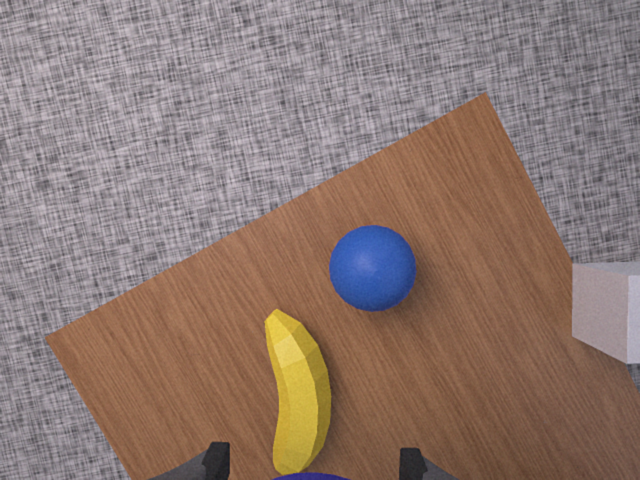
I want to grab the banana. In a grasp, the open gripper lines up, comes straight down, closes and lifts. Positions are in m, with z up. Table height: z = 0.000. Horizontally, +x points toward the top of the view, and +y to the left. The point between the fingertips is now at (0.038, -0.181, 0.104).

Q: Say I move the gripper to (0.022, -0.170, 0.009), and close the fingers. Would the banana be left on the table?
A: No.

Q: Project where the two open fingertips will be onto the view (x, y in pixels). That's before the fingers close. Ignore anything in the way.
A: (246, 393) and (354, 396)

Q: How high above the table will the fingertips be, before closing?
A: 0.009 m

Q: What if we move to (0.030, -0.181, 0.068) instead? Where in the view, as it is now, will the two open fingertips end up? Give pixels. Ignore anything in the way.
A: (246, 429) and (385, 434)
